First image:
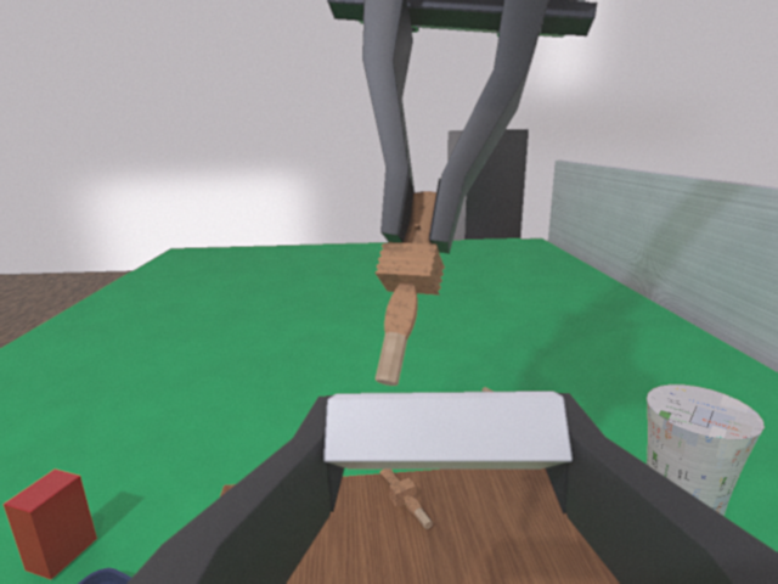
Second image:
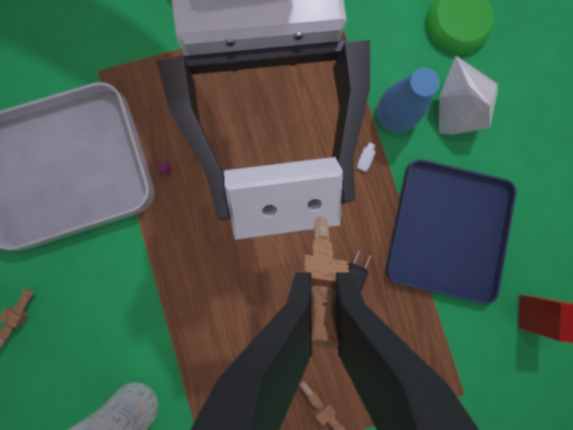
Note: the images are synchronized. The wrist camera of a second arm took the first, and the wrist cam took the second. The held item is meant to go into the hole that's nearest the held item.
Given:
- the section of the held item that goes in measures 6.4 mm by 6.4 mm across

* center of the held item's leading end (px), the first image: [386, 382]
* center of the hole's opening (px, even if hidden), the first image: [390, 404]
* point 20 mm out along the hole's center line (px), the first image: [391, 336]
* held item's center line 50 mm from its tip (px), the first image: [417, 238]
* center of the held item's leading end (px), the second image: [321, 220]
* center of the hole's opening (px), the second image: [314, 205]
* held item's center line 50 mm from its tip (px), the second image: [323, 302]
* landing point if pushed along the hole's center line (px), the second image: [318, 212]
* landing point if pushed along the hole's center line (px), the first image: [386, 407]

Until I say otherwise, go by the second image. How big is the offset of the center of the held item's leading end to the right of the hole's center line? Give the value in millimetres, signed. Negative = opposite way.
0

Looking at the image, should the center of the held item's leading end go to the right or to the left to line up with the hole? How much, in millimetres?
0 mm

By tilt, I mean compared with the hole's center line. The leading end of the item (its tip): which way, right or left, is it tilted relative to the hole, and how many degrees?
Right, 12°

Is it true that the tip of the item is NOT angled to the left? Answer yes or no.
yes

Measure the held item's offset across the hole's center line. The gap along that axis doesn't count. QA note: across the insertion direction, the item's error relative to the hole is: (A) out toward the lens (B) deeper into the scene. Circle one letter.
B
